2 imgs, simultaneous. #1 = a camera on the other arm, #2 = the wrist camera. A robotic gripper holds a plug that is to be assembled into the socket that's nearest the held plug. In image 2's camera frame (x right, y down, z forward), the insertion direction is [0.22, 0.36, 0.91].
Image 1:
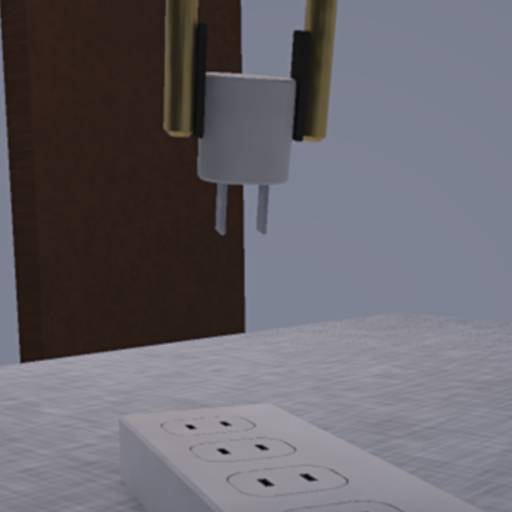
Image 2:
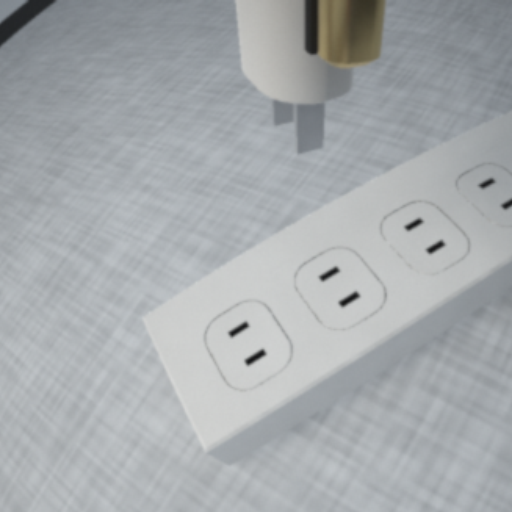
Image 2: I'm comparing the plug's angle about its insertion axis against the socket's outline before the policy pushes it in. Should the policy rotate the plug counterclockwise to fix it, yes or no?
Yes.

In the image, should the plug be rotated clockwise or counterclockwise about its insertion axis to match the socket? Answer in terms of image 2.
counterclockwise

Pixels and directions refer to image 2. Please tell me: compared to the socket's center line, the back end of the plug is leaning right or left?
right

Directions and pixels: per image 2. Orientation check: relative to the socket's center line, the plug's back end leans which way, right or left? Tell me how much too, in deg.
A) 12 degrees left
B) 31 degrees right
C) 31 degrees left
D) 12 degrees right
D

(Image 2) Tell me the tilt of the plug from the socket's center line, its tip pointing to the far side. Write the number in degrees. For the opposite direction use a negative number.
-4

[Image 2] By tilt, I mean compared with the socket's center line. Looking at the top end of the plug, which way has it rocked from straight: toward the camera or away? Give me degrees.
Away from the camera, 4°
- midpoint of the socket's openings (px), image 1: (242, 449)
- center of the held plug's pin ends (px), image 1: (240, 232)
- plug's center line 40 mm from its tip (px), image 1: (247, 93)
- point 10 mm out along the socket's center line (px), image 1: (242, 418)
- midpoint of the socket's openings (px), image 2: (339, 286)
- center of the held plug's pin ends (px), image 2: (296, 136)
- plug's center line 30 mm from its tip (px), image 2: (295, 15)
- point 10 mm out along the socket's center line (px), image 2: (335, 270)
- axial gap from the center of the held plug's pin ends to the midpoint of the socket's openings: 67 mm
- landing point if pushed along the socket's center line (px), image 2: (336, 286)
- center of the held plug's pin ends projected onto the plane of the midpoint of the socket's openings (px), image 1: (243, 448)

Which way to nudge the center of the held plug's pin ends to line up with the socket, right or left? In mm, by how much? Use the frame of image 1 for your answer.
0 mm

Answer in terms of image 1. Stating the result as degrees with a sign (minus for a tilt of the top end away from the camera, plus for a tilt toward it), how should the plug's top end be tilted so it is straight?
-12°

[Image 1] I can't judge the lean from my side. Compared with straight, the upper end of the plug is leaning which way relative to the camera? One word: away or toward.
toward
